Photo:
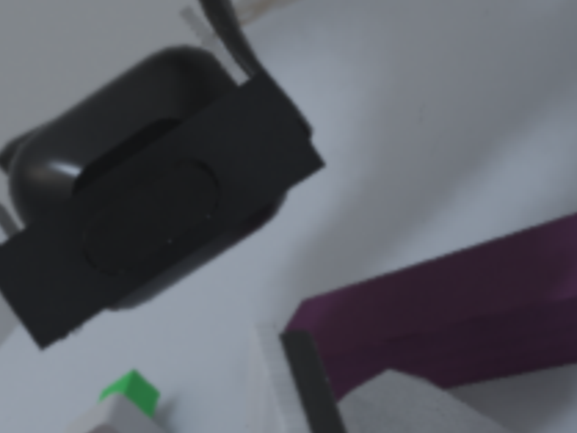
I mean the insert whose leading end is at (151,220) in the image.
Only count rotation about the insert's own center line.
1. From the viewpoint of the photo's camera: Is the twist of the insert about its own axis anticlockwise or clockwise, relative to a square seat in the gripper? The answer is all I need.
clockwise

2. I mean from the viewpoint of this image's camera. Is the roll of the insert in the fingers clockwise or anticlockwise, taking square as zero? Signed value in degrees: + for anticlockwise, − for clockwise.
-6.1

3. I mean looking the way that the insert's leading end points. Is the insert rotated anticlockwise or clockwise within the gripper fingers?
anticlockwise

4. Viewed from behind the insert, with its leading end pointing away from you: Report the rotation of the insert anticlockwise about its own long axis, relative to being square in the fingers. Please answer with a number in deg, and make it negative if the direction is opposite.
6.1
